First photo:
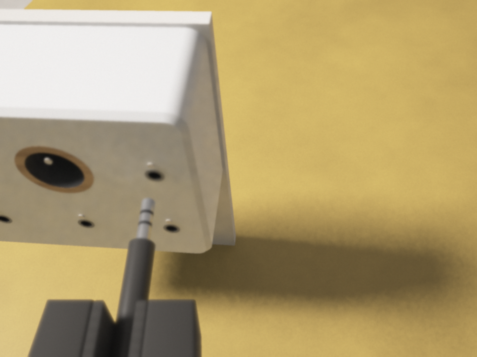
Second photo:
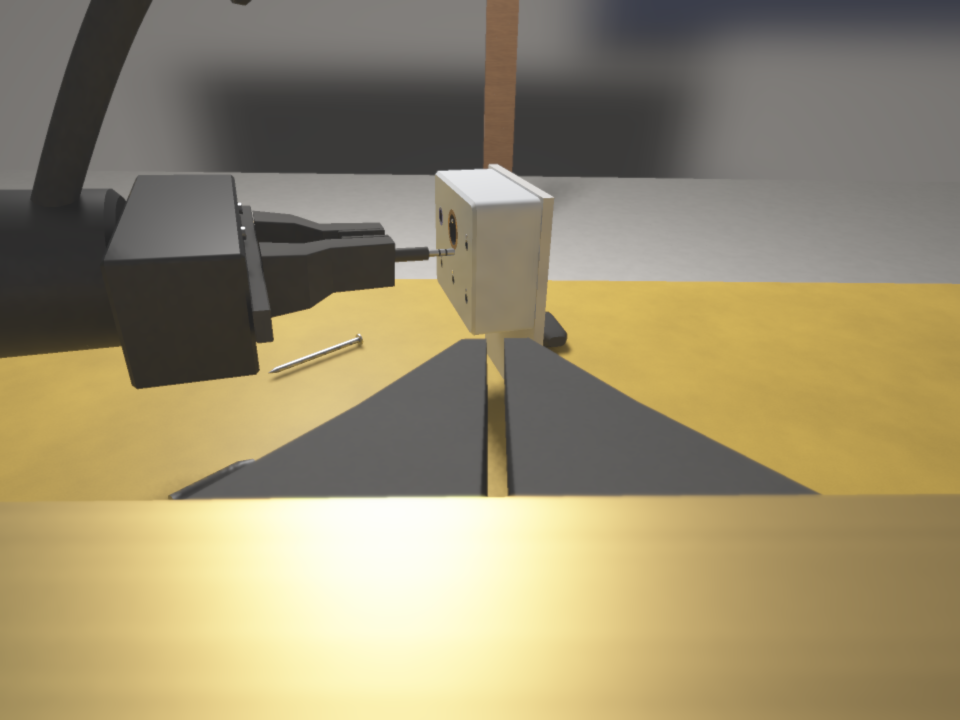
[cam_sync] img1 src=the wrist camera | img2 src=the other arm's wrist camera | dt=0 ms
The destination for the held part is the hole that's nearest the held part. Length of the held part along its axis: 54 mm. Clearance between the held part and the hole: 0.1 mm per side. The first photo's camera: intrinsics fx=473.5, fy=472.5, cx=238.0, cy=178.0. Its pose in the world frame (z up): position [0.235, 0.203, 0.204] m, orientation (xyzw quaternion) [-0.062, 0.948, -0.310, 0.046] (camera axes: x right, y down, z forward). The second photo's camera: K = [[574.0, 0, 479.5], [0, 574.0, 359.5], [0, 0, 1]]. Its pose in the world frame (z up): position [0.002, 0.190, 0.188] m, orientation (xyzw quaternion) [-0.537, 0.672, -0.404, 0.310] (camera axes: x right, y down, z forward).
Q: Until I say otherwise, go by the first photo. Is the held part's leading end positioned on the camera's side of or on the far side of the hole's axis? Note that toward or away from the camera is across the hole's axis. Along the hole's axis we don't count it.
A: far side

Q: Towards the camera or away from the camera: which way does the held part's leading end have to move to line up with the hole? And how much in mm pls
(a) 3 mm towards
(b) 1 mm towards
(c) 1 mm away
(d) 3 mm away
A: a

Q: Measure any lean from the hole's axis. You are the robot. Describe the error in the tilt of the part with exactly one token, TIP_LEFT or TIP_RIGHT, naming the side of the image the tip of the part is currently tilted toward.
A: TIP_LEFT

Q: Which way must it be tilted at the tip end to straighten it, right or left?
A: right

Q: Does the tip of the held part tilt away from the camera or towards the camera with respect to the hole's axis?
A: away

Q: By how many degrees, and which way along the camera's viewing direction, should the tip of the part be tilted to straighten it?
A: 4° toward the camera

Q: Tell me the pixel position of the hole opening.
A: (154, 175)

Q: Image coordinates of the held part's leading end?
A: (148, 200)

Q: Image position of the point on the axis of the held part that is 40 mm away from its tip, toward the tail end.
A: (126, 347)

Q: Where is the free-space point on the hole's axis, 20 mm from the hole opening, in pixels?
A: (138, 239)

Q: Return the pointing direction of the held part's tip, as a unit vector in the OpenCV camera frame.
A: [0.00, -0.77, 0.63]

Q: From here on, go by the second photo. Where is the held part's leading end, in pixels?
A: (454, 252)

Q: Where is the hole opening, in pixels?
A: (466, 245)

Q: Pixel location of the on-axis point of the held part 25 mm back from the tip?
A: (405, 254)

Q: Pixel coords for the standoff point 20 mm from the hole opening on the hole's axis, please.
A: (427, 248)

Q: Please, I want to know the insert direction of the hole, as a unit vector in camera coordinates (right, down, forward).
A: [0.96, -0.12, 0.26]

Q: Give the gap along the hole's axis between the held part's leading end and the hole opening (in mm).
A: 6 mm

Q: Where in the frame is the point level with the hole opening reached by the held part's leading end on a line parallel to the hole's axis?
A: (466, 251)

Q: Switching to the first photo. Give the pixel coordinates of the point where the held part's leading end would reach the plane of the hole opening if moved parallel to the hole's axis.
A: (153, 182)

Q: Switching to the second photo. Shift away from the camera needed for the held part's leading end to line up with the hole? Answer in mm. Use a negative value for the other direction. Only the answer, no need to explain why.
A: -2

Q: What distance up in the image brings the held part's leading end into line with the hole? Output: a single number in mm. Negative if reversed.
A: 3
